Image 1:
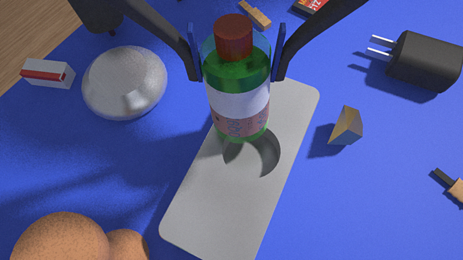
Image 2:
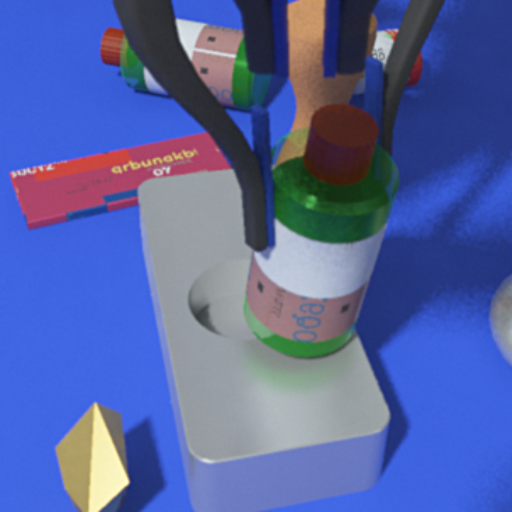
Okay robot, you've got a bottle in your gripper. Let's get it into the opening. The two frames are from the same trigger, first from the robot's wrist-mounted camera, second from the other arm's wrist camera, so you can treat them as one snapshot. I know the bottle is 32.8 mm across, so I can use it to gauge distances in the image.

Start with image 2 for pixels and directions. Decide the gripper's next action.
Swing the bottle's rear end 7° to the left and 5° further from the camera, pivoting on its bottom. Shift the bottle 16 mm to the left and 10 mm further from the camera. Then push it straight in.

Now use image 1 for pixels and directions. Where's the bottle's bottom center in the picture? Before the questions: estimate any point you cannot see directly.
(240, 121)

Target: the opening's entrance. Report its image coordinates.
(251, 150)

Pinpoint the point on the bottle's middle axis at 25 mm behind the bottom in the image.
(238, 95)

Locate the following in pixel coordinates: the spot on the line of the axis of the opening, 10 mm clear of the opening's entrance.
(251, 144)

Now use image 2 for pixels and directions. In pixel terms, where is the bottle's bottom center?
(298, 315)

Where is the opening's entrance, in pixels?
(246, 297)

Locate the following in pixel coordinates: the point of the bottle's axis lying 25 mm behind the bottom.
(313, 256)

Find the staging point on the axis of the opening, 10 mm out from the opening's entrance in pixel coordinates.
(246, 272)

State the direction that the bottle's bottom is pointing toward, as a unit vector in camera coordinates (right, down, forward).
[-0.16, 0.71, 0.69]

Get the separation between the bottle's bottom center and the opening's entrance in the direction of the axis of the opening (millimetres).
3

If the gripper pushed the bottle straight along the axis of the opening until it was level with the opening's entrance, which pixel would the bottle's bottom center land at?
(298, 322)

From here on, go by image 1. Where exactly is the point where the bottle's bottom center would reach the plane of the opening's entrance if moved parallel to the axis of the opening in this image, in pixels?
(241, 123)

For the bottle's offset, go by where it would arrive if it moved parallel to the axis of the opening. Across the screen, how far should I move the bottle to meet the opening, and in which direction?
6 mm to the right

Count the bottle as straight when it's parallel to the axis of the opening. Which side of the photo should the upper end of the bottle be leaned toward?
The right.

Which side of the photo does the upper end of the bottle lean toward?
The left.

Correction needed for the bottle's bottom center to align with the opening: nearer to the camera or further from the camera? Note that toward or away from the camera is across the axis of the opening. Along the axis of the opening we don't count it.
nearer

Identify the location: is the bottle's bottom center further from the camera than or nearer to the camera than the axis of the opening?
further
